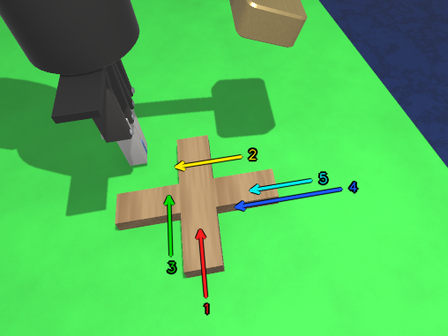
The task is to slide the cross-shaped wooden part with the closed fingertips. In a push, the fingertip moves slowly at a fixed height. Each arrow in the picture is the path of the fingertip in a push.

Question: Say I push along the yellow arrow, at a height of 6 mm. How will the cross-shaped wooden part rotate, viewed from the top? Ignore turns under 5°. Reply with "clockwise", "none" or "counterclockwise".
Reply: counterclockwise
